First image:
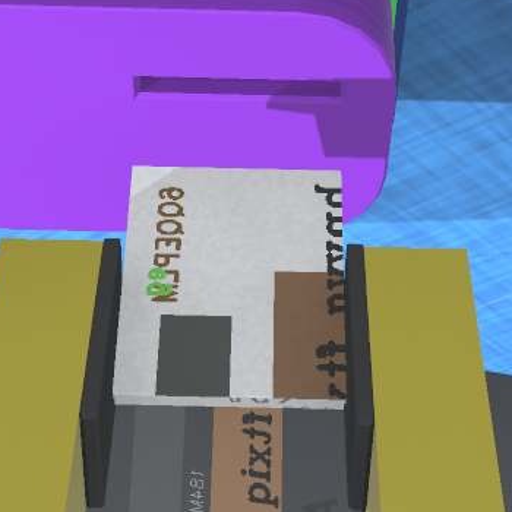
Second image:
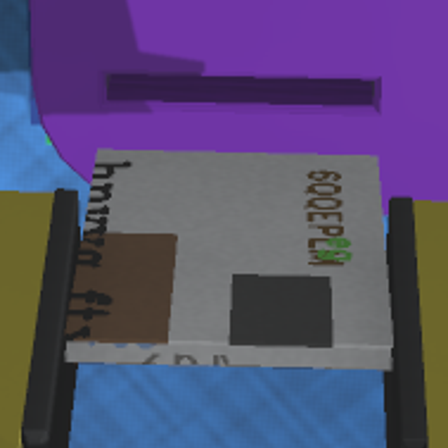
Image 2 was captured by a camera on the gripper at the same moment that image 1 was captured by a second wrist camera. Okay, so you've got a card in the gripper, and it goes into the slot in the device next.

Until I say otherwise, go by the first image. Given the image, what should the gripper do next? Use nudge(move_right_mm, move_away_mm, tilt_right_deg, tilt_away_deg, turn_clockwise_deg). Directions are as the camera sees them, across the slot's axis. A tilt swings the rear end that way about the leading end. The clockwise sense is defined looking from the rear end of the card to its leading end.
nudge(0.0, 0.3, 0, 0, 0)
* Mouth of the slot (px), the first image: [239, 90]
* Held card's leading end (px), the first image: [236, 173]
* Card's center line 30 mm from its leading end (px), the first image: [229, 386]
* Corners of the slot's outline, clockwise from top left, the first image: [138, 79], [341, 84], [340, 100], [139, 95]
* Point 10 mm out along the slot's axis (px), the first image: [237, 150]
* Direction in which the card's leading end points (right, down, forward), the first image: [0.02, -0.78, 0.63]
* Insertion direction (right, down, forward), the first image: [0.02, -0.78, 0.63]
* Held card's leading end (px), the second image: [237, 162]
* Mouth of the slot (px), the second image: [240, 92]
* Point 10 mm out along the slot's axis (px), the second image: [238, 140]
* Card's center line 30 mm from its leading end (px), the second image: [229, 341]
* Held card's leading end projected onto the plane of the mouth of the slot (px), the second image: [240, 95]
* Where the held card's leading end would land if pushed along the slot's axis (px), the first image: [239, 88]
